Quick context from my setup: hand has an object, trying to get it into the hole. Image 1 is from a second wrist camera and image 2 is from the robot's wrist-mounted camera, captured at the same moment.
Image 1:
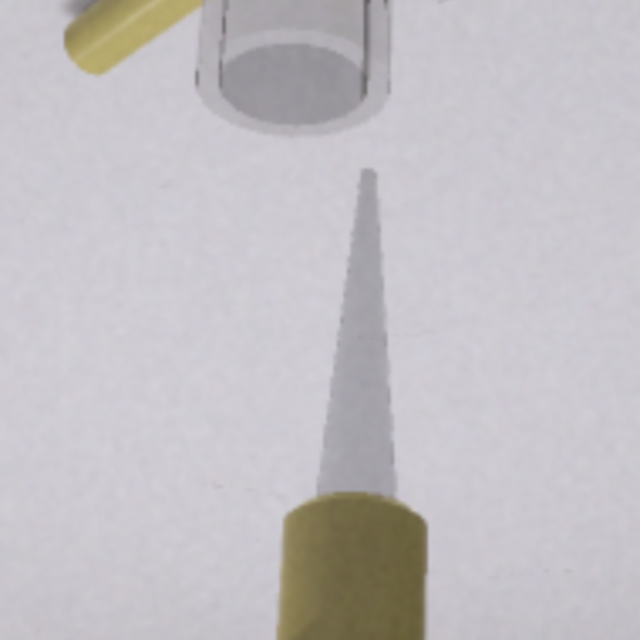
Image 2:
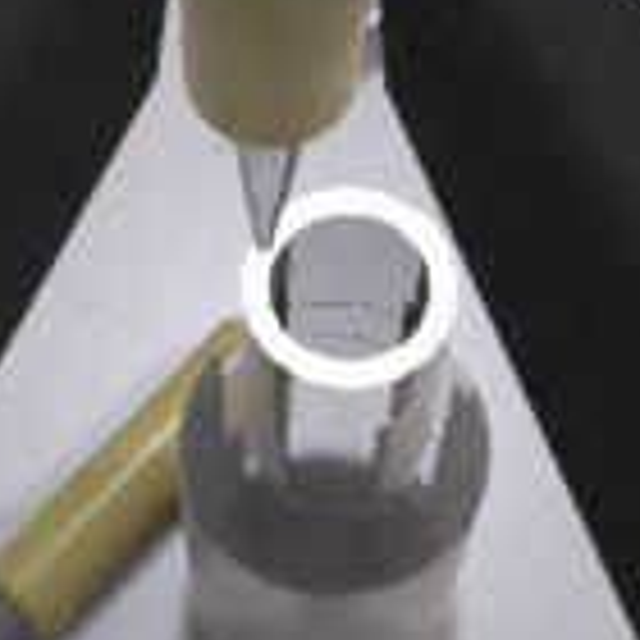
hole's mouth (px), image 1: [292, 85]
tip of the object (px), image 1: [368, 172]
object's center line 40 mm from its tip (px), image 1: [353, 583]
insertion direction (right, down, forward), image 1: [0.03, -0.97, 0.23]
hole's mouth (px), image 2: [349, 286]
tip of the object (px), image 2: [264, 246]
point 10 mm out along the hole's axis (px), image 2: [354, 239]
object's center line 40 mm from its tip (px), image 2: [272, 36]
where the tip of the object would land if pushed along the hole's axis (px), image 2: [263, 292]
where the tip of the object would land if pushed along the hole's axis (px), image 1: [370, 82]

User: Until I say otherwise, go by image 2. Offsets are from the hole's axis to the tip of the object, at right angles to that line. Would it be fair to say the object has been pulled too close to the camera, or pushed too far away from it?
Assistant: pulled

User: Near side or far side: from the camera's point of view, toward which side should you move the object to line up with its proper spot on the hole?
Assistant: Far side

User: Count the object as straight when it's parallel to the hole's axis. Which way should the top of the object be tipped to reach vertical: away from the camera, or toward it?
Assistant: away

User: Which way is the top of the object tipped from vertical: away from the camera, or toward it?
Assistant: toward
